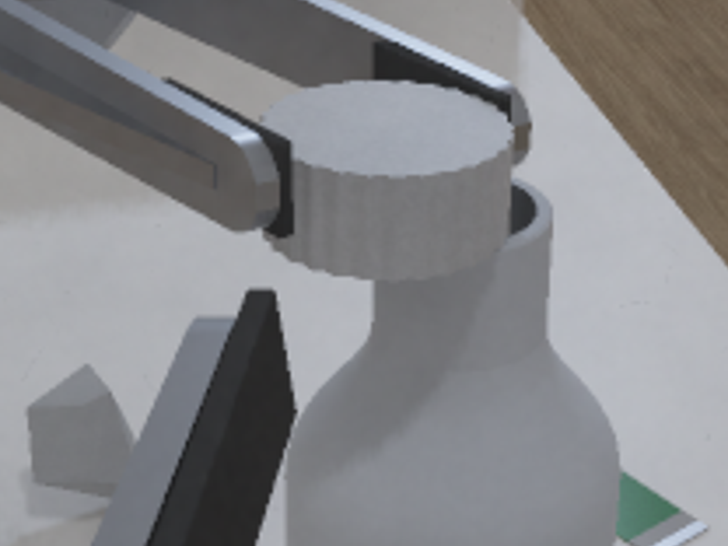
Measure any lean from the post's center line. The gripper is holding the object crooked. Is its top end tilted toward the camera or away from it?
away
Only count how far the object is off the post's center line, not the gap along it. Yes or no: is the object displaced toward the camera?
Yes
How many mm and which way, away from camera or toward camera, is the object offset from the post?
7.1 mm toward the camera.
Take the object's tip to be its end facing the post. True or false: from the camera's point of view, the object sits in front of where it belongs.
True
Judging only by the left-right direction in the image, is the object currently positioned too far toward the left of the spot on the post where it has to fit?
Yes
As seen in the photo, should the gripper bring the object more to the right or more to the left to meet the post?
It should bring it more to the right.
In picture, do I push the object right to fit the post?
Yes
